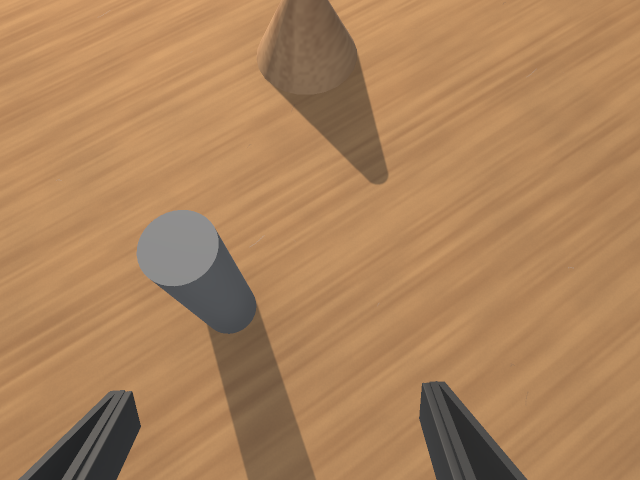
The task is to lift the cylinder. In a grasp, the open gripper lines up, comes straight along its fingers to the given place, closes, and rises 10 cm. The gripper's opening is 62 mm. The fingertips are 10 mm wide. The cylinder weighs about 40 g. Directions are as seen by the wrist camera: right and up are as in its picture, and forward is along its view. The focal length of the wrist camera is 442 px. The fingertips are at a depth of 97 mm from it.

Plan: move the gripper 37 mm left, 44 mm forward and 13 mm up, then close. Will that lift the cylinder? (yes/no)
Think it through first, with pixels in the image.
Open fingertips: (77, 315) and (271, 310)
Their height above the table: 76 mm
Way in: clear.
Between the pads: nothing. They close 4 mm to the side of it.
Answer: no
